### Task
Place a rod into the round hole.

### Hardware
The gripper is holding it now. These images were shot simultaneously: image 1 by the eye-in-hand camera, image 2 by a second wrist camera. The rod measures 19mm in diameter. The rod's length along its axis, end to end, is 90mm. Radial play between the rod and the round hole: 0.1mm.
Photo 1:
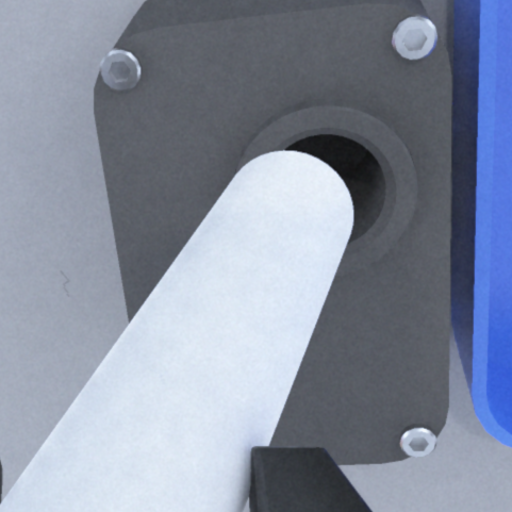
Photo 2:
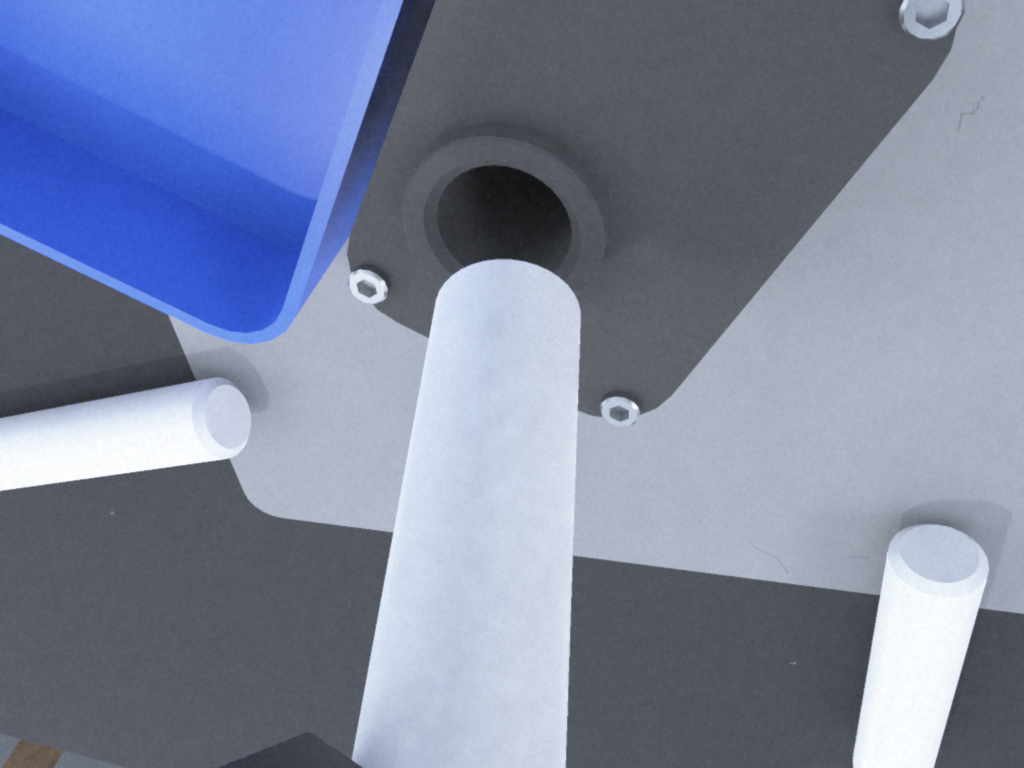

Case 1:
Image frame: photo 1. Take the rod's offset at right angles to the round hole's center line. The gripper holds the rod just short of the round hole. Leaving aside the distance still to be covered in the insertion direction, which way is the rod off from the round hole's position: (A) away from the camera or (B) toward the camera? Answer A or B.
B
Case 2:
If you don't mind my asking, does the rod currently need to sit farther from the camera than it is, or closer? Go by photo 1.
farther
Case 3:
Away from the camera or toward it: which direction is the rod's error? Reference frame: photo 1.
Toward the camera.
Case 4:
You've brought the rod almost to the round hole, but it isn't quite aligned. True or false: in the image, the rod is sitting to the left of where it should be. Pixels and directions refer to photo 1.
True
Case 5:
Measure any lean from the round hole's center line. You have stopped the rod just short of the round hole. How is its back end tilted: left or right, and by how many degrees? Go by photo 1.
Left, 11°
